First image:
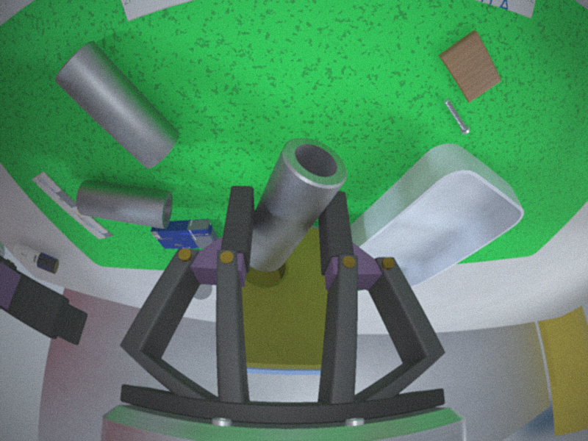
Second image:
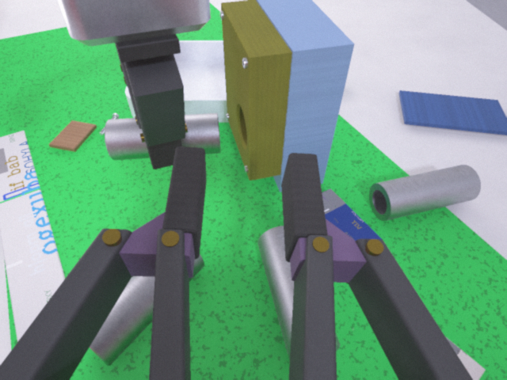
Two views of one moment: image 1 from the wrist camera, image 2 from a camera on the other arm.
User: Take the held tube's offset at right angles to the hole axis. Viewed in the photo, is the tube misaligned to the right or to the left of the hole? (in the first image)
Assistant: Left
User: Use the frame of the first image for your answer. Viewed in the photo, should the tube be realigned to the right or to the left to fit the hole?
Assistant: Right
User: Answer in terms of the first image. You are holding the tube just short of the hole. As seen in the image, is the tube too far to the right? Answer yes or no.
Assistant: No
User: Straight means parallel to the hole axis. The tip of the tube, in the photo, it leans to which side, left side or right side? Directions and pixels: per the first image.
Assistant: left
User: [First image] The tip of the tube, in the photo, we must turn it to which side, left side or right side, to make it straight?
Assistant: right
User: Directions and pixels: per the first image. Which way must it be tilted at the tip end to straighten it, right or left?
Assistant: right
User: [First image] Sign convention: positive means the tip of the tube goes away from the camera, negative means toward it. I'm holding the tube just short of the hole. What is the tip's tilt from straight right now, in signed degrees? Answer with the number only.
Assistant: -2
